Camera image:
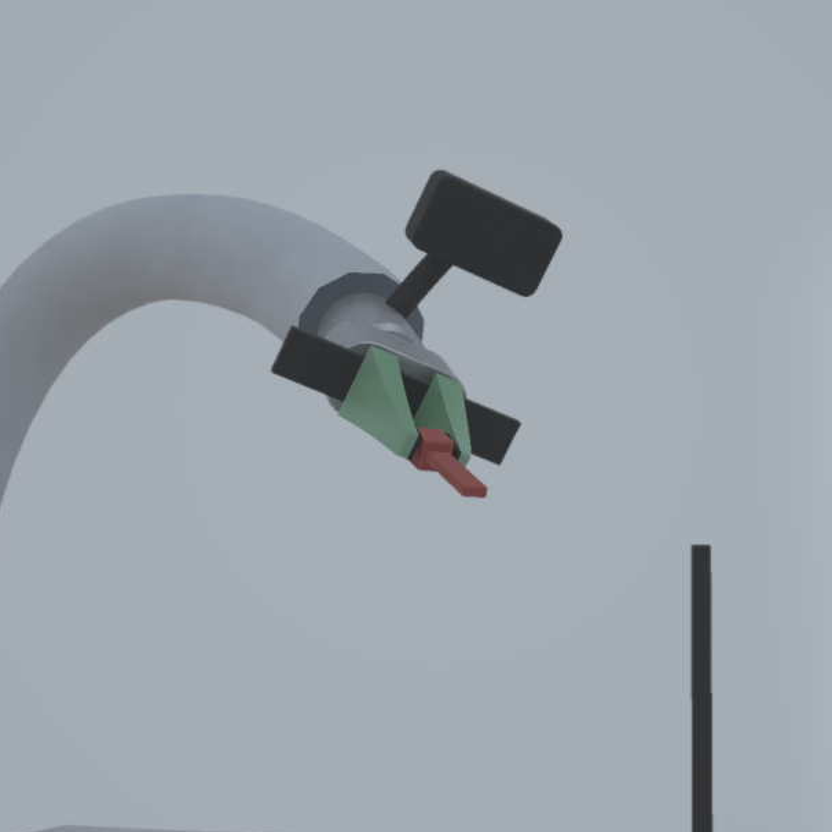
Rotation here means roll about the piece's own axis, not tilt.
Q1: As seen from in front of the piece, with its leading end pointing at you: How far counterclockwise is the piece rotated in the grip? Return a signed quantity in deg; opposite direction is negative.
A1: 17

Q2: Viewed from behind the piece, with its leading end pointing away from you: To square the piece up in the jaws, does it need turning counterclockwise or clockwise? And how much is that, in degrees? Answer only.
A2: 17° counterclockwise

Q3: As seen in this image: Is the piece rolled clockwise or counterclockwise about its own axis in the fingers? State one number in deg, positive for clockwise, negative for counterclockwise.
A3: -17

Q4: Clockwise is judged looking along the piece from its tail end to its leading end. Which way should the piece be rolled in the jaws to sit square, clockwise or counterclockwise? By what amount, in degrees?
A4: 17° counterclockwise
